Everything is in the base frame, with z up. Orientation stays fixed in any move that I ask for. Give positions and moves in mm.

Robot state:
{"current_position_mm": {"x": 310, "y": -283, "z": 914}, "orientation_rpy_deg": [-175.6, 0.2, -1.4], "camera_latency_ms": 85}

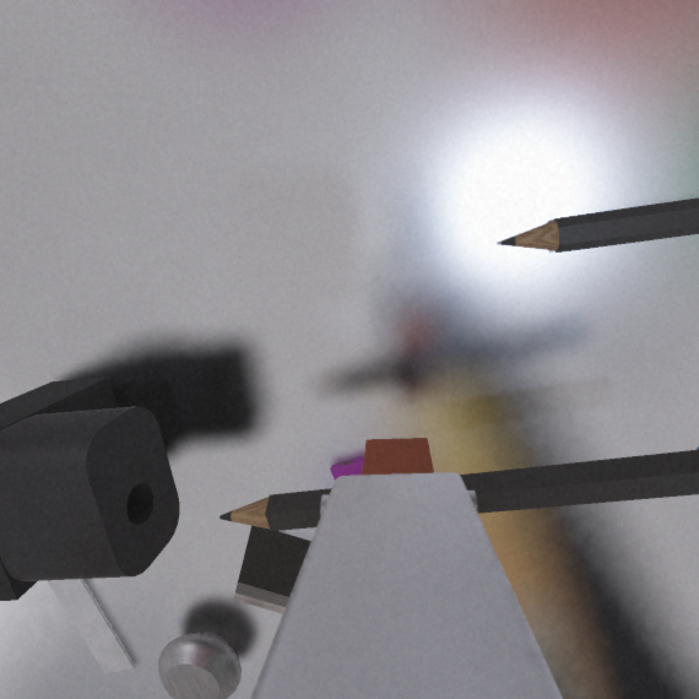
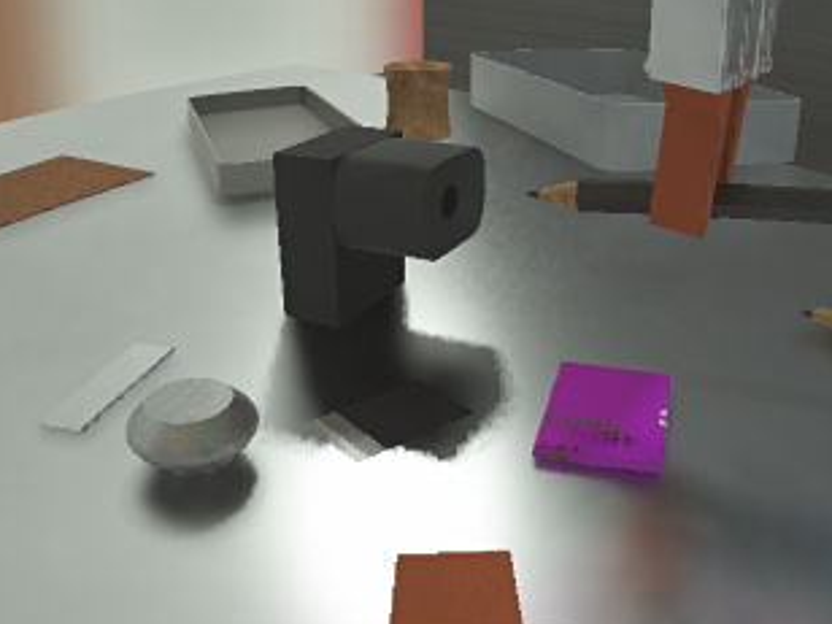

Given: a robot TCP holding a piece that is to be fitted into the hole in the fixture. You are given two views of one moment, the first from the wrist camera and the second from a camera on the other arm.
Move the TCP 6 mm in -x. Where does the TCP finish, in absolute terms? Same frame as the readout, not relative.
{"x": 304, "y": -283, "z": 914}
